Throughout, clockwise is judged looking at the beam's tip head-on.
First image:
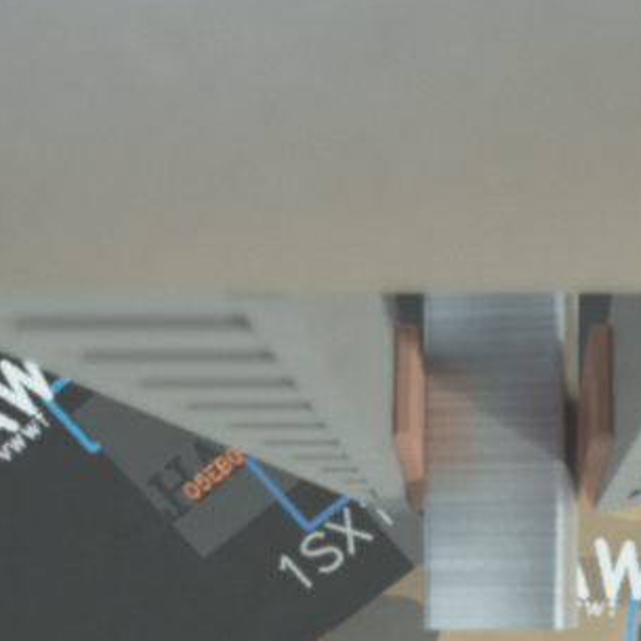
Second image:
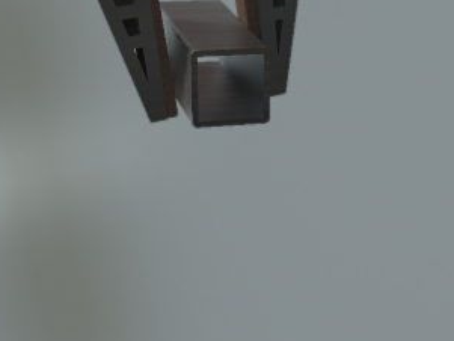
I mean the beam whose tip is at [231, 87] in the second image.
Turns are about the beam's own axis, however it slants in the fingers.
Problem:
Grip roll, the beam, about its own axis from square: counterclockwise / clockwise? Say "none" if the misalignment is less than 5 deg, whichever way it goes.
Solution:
clockwise
